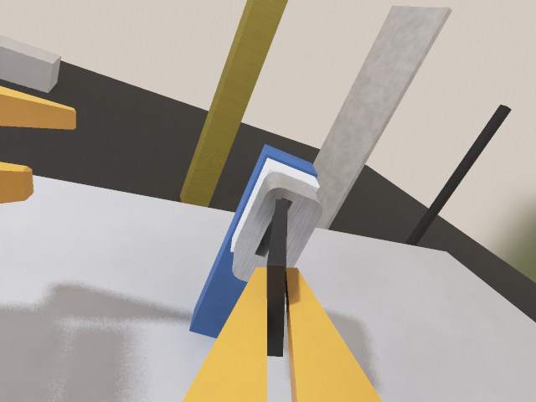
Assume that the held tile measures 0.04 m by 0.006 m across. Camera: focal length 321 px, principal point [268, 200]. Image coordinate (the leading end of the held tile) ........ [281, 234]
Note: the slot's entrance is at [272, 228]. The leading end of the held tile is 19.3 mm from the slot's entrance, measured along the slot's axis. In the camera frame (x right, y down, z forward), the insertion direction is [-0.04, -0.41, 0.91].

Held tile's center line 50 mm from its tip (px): [276, 294]
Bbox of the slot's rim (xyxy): [254, 197, 292, 257]
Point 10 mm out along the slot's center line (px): [273, 237]
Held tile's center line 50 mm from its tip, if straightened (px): [291, 299]
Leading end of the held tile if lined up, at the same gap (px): [274, 246]
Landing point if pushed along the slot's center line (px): [279, 218]
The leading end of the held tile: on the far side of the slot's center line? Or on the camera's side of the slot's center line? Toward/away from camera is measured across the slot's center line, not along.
Camera's side
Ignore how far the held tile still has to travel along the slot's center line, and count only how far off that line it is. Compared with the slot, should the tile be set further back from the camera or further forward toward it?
Further back
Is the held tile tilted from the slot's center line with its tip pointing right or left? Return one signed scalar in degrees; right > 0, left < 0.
6
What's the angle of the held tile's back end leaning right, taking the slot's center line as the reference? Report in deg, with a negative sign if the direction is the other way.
-6
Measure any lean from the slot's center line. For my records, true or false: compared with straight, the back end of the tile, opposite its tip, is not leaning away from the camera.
True
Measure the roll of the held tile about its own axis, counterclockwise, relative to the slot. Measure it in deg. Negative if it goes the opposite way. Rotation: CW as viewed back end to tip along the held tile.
23
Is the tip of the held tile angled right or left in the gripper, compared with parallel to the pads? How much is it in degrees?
Right, 4°
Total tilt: 7°
